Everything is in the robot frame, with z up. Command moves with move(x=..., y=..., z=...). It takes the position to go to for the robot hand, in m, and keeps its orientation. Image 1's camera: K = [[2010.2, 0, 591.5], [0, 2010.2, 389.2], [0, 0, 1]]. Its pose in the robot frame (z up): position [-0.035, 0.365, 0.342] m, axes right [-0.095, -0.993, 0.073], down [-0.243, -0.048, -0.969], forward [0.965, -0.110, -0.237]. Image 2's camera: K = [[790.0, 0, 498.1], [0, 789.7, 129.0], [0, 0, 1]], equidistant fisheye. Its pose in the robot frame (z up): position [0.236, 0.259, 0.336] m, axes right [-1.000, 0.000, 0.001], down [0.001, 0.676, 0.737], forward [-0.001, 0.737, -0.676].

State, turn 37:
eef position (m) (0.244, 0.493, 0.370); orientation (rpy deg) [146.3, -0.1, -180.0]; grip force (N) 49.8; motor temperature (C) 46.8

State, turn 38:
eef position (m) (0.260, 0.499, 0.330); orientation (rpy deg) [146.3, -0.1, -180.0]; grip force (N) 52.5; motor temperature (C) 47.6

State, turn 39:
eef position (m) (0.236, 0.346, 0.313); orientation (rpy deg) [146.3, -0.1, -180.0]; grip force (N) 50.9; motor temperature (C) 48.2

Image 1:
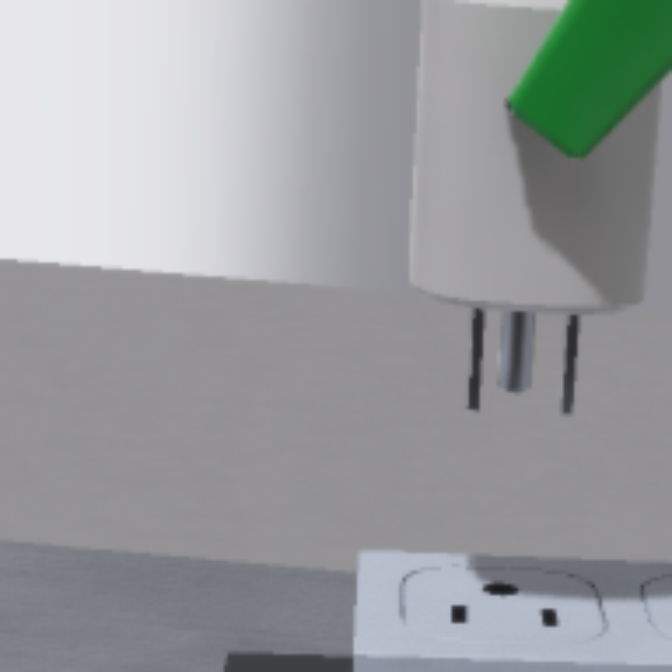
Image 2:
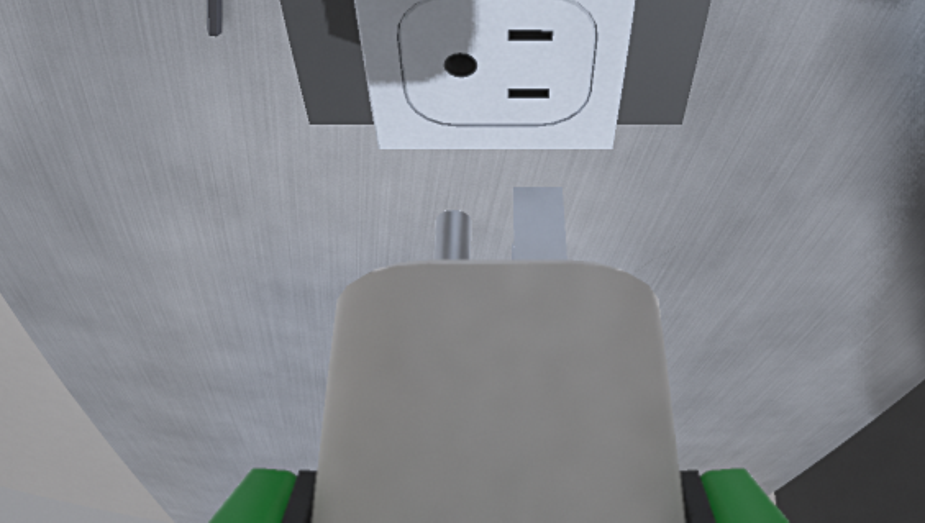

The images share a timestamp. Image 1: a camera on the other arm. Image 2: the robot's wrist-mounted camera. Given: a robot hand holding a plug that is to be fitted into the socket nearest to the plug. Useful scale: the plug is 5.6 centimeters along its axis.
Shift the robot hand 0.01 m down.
move(x=0.236, y=0.346, z=0.303)

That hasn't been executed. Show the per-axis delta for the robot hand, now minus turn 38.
(-0.024, -0.153, -0.017)
